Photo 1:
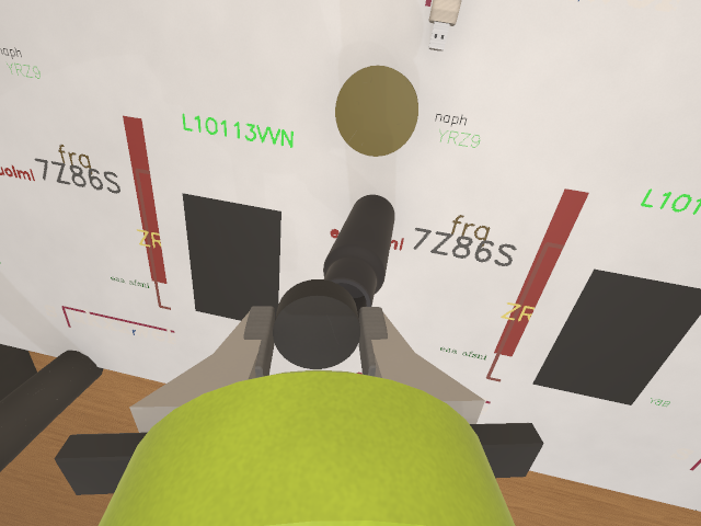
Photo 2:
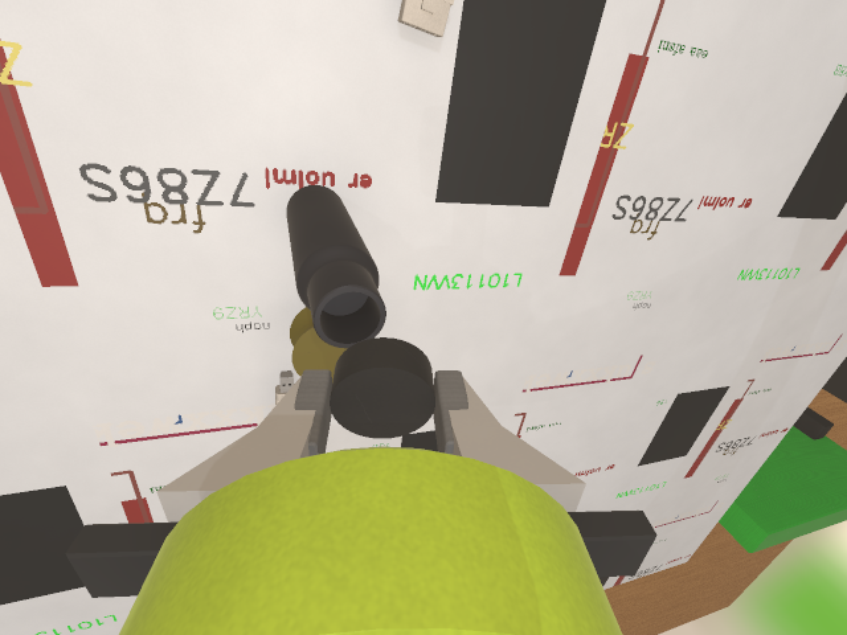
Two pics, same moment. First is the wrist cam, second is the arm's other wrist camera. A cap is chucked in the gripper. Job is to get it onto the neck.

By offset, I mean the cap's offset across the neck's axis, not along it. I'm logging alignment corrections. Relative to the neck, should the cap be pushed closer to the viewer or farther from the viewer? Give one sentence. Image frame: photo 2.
It should be pushed closer to the viewer.
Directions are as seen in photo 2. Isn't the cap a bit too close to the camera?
No
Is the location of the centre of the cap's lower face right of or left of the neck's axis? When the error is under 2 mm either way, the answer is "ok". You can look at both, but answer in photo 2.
right
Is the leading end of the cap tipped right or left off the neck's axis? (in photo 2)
right
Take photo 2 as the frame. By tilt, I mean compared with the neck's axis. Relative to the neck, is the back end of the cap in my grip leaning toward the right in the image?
No
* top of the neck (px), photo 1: (343, 302)
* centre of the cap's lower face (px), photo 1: (317, 314)
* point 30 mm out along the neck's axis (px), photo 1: (327, 351)
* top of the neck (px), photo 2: (350, 318)
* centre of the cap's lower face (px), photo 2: (383, 374)
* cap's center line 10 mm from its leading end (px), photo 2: (383, 399)
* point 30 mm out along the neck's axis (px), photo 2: (369, 376)
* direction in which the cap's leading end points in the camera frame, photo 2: [-0.06, -0.60, 0.80]
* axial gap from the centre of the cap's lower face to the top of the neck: 20.7 mm
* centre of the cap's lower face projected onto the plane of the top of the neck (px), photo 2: (369, 336)
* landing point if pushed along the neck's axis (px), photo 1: (330, 285)
